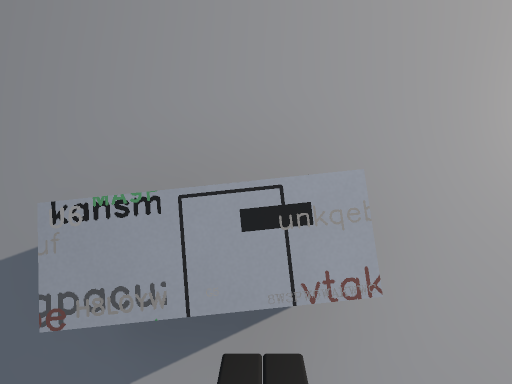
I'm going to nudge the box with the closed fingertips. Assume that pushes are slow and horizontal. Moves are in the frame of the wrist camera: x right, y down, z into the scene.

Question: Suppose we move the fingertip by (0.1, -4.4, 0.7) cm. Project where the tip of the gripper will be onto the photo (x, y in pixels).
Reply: (267, 199)

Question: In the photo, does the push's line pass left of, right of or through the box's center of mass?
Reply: Right of it

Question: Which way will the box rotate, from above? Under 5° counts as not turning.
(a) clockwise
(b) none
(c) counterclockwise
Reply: c

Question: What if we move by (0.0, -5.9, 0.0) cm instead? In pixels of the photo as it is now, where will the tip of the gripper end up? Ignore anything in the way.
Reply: (262, 142)
